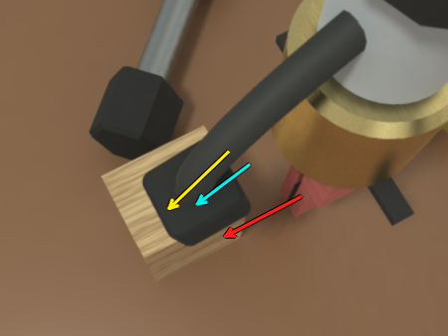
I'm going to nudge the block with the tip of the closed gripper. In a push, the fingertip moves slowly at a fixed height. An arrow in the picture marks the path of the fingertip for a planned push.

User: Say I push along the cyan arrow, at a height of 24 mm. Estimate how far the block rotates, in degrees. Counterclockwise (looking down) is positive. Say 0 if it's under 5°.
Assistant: 0
